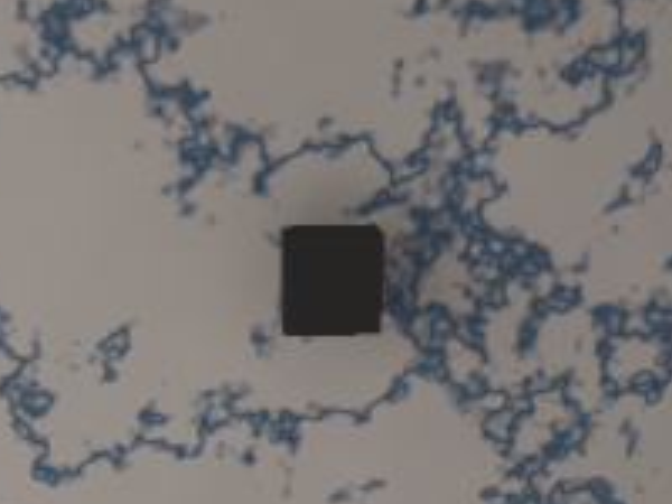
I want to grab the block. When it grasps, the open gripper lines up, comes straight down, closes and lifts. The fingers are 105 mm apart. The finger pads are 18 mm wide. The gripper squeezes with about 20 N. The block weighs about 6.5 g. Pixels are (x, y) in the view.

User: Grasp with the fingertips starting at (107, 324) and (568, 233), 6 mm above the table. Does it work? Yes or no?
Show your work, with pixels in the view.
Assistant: Way in: clear.
The fingers overlap it by 10 mm from their tips.
Width at the pads: 23 mm
Once gripped, the pads press on it head-on.
Weight: about 6.5 g
Center of mass: (330, 279), 1 mm horizontally from the middle of where it's gripped
The pads can hold that.
Answer: Yes
